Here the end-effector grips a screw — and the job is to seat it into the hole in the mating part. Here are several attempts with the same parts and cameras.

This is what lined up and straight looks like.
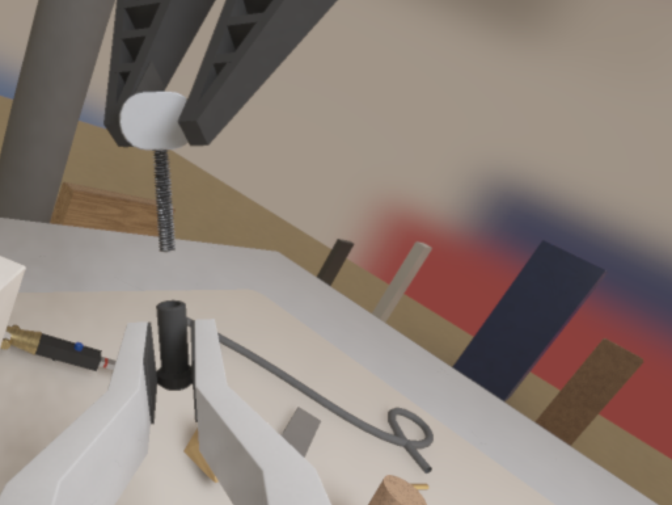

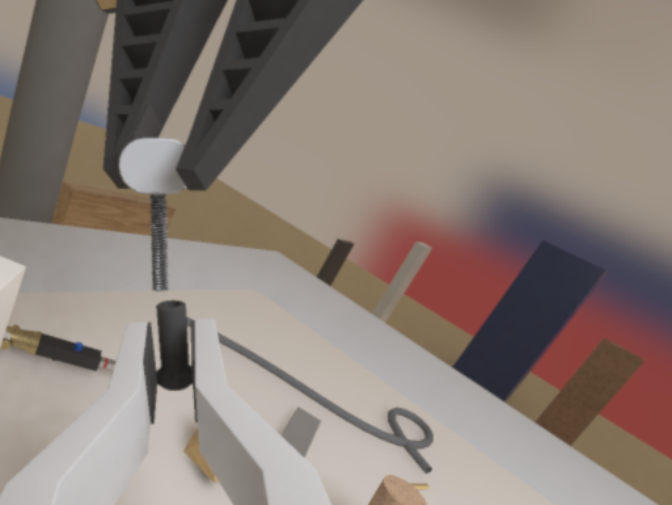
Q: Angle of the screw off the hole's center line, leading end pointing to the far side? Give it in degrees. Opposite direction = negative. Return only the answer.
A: 1.0
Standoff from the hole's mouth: 5 mm

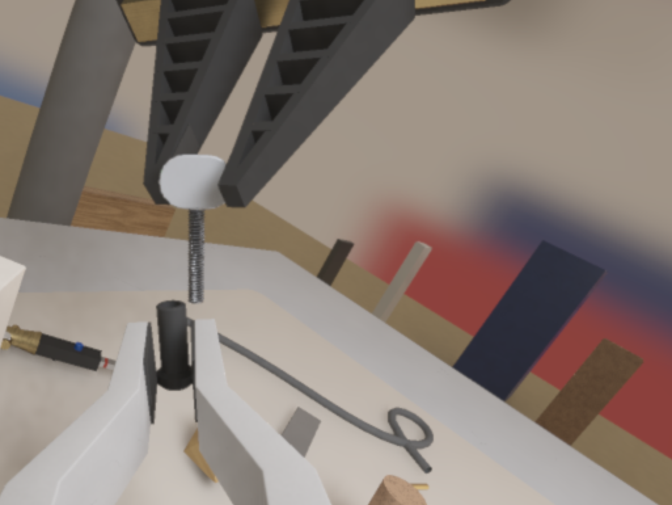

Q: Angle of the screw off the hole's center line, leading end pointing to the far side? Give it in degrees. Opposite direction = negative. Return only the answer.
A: 2.1
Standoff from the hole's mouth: 0 mm

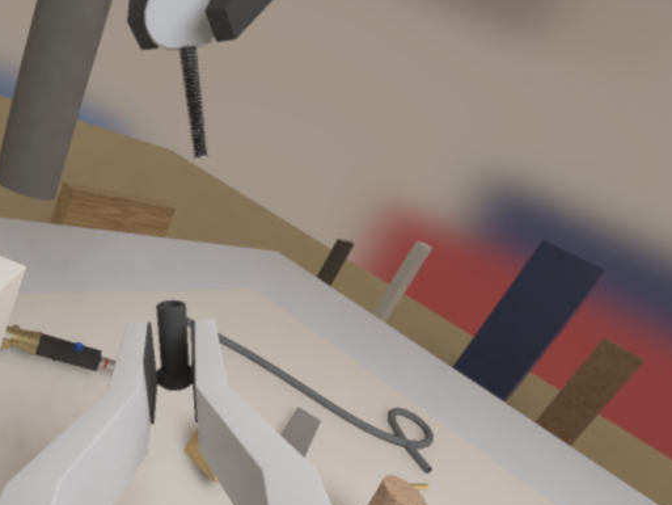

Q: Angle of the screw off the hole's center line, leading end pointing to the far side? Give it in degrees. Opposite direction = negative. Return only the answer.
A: -2.9
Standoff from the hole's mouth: 41 mm

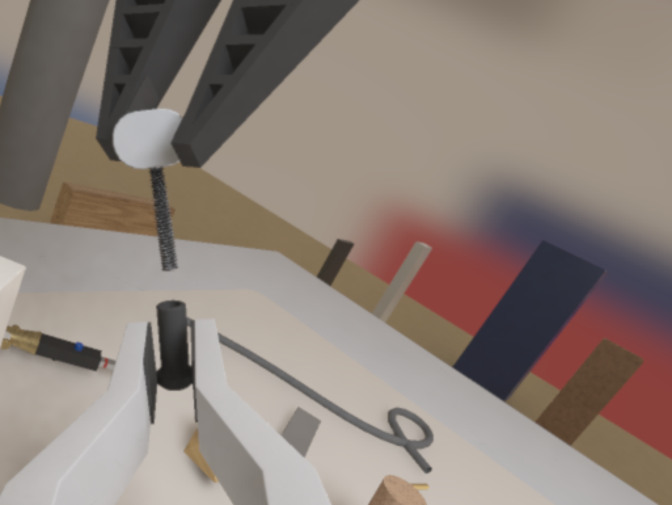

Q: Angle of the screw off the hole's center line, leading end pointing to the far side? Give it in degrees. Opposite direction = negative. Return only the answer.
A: -3.7
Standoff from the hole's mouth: 12 mm
